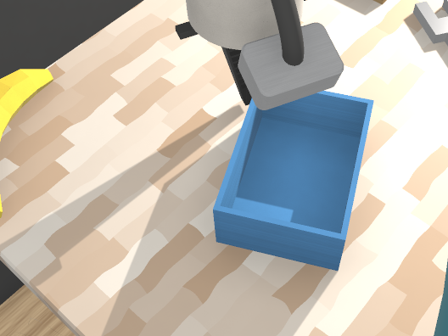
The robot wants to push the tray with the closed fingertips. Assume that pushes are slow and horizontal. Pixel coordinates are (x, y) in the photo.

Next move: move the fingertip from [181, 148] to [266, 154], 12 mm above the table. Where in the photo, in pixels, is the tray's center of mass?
[296, 174]

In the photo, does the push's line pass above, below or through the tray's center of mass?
Above it

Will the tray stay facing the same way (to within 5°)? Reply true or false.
false
